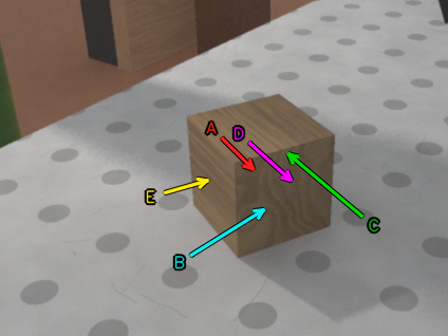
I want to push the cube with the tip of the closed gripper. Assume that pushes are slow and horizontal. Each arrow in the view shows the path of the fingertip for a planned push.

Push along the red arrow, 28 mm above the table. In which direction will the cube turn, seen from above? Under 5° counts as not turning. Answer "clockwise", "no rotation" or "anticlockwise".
no rotation
